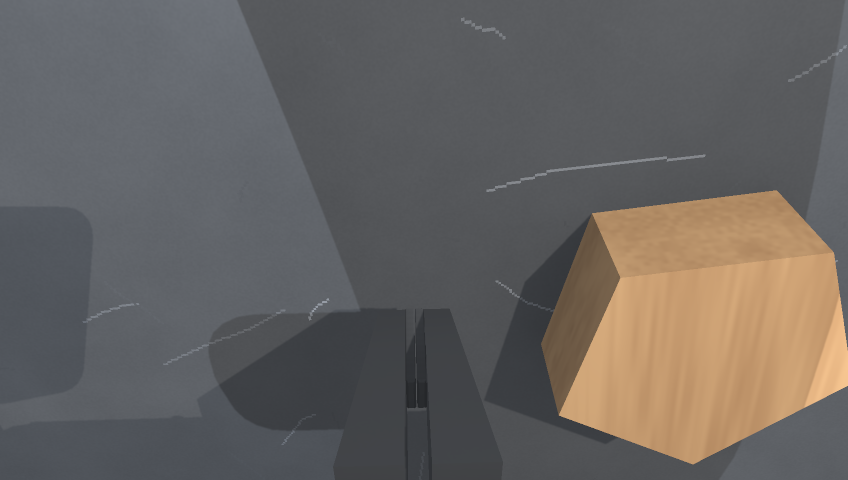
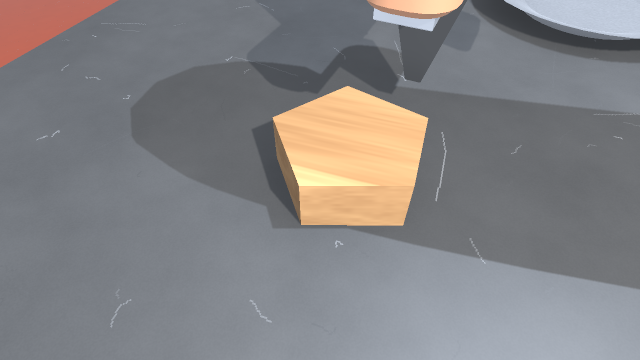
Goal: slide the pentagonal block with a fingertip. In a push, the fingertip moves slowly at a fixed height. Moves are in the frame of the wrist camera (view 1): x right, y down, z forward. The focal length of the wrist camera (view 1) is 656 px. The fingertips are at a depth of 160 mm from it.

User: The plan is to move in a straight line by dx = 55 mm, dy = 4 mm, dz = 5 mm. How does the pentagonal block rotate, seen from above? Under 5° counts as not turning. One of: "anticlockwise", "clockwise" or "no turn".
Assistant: no turn
